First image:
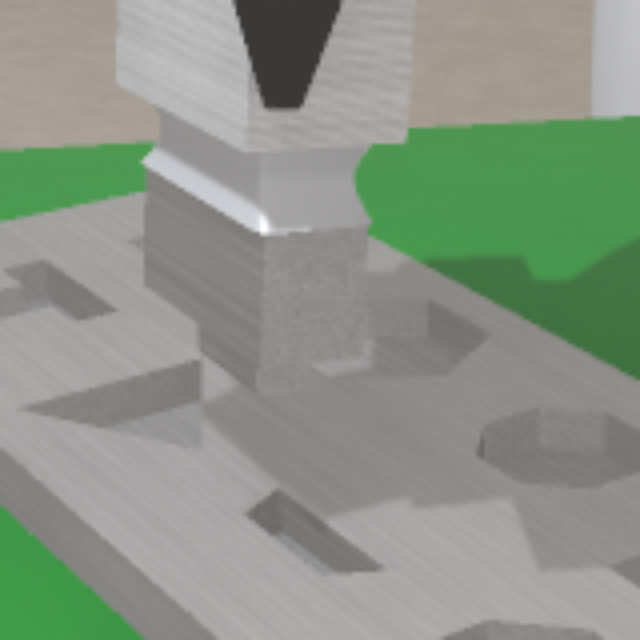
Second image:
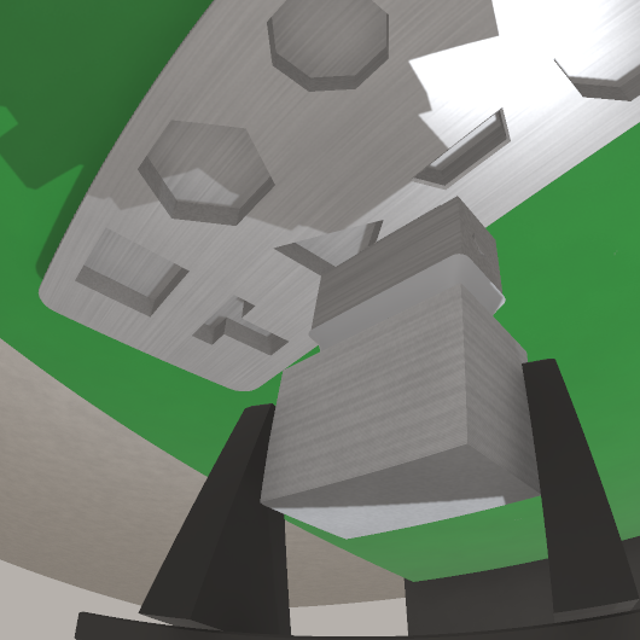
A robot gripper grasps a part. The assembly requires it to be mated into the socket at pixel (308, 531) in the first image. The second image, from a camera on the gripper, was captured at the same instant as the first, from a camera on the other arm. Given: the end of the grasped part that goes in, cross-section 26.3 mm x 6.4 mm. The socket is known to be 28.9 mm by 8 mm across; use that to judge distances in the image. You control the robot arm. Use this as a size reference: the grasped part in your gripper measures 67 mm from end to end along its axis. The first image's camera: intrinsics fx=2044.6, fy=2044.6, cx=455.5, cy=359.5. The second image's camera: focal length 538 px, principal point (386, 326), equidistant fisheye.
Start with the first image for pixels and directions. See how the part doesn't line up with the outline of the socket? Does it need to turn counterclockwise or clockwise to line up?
counterclockwise

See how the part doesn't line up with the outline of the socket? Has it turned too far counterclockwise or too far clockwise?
clockwise

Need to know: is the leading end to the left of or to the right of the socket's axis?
Left

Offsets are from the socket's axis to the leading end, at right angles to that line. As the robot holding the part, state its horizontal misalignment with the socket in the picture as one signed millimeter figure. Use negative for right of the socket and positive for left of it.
+8.2 mm

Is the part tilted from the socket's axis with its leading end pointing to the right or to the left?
Left

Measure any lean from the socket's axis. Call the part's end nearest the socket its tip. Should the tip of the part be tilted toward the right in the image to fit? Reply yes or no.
yes

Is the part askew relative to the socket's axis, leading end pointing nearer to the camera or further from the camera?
Nearer

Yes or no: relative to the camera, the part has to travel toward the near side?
Yes

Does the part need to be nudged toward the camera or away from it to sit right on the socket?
Toward it

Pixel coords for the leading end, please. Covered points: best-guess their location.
(246, 369)

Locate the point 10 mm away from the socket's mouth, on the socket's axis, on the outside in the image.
(307, 468)

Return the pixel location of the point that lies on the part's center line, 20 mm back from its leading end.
(250, 235)

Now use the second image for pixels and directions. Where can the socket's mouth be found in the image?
(465, 155)

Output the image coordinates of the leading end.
(405, 236)

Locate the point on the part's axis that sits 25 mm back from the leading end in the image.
(402, 313)

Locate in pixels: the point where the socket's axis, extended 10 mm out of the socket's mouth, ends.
(472, 178)

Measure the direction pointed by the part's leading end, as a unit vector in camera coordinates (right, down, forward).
[0.05, -0.77, 0.64]

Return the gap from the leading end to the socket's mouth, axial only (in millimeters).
16.4

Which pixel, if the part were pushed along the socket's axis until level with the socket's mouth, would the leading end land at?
(400, 195)

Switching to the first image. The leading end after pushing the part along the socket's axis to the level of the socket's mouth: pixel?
(249, 469)
